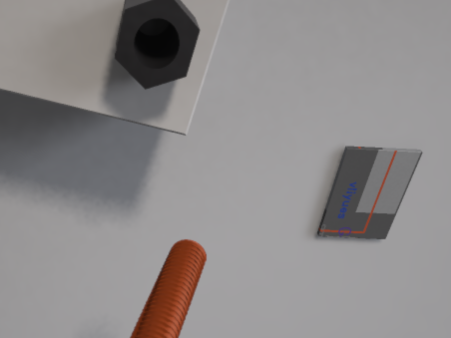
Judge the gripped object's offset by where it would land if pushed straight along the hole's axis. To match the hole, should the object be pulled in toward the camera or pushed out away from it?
Pulled in
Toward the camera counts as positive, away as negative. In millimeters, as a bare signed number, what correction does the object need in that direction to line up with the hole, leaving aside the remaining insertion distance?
35
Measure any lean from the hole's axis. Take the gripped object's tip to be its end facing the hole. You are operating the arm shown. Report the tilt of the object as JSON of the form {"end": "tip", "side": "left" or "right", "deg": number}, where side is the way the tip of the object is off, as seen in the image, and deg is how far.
{"end": "tip", "side": "right", "deg": 17}
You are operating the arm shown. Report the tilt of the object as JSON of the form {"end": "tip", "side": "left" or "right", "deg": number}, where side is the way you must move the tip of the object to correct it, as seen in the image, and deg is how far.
{"end": "tip", "side": "left", "deg": 17}
